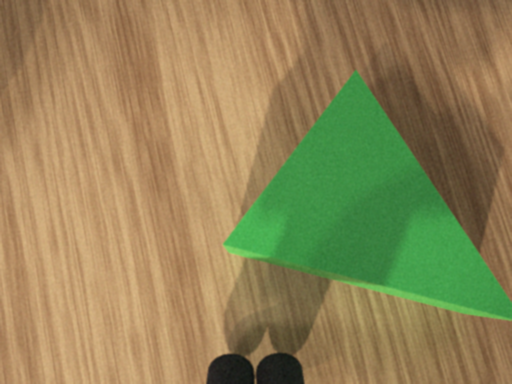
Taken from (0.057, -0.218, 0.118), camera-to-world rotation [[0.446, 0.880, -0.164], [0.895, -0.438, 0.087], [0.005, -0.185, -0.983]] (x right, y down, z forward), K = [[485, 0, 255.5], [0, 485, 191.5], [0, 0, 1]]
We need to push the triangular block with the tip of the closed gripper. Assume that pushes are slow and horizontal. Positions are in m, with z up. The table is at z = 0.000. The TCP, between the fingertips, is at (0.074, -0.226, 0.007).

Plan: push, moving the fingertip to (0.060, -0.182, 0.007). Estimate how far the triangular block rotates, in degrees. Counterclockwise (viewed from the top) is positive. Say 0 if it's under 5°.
26

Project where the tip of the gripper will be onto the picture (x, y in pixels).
(400, 225)
